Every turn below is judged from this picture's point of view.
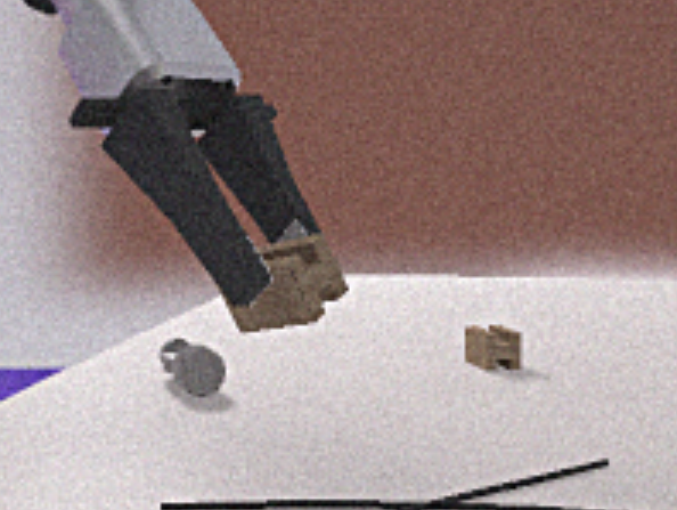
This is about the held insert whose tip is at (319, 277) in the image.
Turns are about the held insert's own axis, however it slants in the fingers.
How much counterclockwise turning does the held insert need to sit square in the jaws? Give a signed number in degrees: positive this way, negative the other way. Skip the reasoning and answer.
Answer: -24
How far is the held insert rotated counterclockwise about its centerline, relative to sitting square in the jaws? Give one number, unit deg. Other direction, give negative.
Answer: +24
